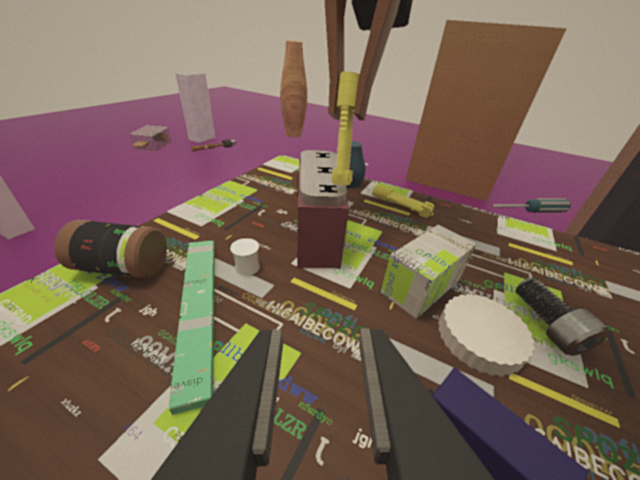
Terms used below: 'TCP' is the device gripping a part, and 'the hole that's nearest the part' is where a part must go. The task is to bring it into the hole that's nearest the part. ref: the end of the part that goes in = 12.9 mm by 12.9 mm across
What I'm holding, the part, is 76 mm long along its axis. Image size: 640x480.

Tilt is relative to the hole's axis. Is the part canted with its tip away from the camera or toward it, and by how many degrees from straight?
Tip toward the camera, 21°

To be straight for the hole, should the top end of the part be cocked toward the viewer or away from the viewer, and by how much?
Toward the viewer, 21°

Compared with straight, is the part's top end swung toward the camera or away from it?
The top end is swung away from the camera.

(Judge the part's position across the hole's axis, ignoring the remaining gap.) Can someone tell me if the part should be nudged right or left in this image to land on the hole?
It should be nudged left.

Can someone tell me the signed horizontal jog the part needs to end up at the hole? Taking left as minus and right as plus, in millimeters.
-9.9 mm

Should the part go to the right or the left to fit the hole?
It should go to the left.
